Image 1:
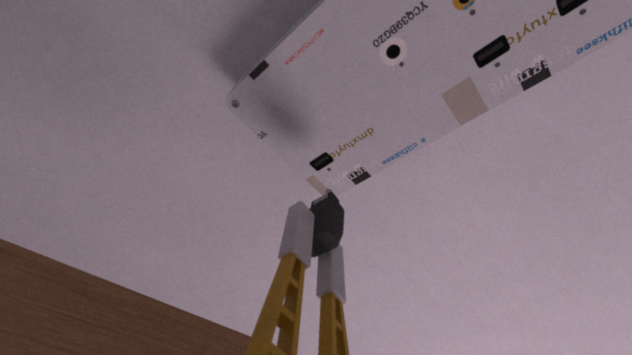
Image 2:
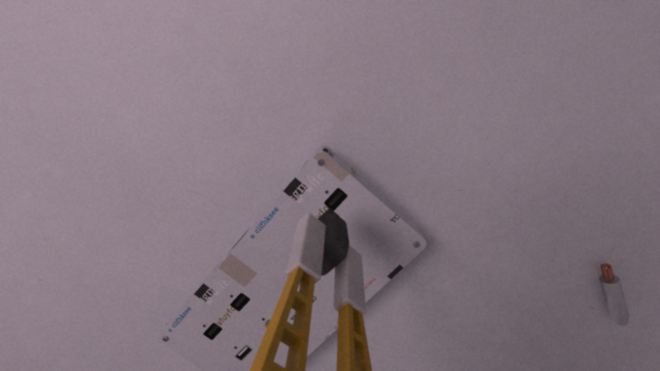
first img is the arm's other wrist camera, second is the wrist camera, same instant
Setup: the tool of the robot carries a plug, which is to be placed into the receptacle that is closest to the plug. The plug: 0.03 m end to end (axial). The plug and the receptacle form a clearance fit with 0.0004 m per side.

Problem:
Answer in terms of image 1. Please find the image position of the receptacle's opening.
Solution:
[321, 161]
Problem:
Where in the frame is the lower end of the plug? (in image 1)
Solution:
[325, 201]
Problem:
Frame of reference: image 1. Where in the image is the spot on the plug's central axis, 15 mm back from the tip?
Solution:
[322, 221]
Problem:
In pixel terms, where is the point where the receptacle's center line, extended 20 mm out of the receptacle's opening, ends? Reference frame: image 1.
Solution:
[319, 184]
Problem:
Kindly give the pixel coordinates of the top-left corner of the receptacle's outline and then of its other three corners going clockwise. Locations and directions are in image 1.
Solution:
[308, 163], [325, 151], [334, 160], [317, 171]
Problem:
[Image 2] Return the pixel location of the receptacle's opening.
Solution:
[335, 199]
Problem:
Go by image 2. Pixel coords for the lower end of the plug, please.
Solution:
[325, 220]
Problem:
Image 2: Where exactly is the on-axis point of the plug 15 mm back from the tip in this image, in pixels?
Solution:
[326, 238]
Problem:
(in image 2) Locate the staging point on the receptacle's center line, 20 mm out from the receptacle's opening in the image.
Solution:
[334, 211]
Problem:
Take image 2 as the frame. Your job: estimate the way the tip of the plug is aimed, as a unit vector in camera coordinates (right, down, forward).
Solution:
[-0.02, -0.40, 0.92]
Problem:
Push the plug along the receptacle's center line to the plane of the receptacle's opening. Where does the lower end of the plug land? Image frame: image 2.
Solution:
[328, 199]
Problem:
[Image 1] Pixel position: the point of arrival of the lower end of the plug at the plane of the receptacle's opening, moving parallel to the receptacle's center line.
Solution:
[328, 162]
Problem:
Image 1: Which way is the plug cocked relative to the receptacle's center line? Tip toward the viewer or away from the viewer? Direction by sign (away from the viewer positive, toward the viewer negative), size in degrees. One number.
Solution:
8
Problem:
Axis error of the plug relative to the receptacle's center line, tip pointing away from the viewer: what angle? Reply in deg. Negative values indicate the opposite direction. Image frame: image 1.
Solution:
8
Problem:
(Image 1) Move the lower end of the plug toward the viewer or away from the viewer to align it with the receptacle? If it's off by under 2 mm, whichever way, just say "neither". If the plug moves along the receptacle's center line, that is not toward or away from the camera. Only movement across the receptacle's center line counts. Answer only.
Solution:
neither
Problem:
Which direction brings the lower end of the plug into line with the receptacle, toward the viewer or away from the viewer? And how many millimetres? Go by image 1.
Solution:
0.4 mm toward
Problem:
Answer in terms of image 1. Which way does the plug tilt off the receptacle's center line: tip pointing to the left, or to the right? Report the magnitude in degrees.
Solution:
3 degrees right
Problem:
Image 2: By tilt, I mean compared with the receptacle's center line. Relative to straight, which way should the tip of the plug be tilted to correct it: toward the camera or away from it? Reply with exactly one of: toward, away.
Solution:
away
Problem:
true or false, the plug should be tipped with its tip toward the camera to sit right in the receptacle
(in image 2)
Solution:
false
